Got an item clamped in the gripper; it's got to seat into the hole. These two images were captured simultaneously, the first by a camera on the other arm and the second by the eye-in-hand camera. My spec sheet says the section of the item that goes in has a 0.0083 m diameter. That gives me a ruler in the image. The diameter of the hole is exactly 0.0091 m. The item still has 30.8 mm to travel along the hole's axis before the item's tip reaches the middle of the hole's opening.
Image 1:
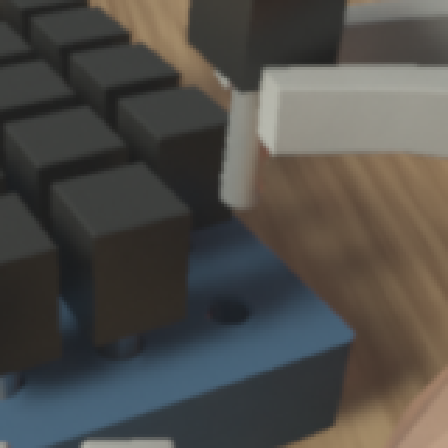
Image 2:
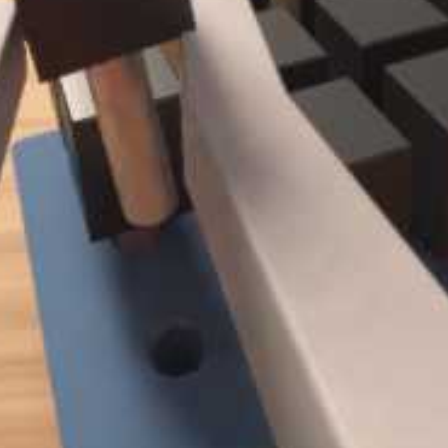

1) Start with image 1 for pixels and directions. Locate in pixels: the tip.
(241, 196)
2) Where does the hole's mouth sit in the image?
(229, 309)
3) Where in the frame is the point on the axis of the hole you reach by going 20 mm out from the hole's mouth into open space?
(236, 235)
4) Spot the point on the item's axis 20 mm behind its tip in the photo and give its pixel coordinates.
(252, 113)
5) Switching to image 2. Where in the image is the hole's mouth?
(178, 346)
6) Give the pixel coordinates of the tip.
(150, 204)
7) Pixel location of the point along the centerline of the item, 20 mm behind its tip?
(122, 96)
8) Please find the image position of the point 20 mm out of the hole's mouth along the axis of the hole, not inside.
(168, 257)
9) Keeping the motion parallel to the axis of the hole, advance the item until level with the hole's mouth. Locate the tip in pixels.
(167, 346)
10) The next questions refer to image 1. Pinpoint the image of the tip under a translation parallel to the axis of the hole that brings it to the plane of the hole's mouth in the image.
(230, 314)
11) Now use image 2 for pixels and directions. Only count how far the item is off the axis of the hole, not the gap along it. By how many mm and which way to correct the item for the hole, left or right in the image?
2 mm right
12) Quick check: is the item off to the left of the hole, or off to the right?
It's off to the left.
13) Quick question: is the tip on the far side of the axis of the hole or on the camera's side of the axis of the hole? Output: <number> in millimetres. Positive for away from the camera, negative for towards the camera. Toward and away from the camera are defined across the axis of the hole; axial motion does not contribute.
0
